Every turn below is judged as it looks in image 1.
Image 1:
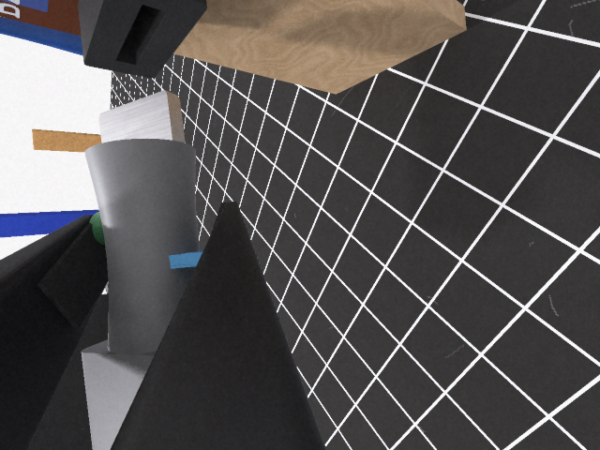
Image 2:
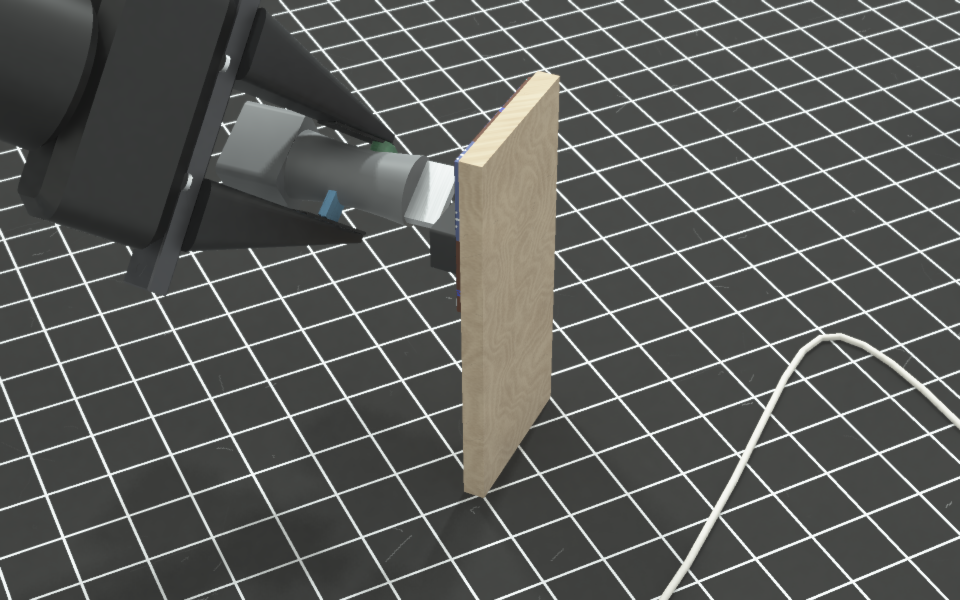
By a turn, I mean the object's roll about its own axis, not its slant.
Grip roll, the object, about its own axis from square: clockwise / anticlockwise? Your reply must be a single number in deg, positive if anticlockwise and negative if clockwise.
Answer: +19

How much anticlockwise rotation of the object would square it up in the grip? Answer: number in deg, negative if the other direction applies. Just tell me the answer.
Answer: -19
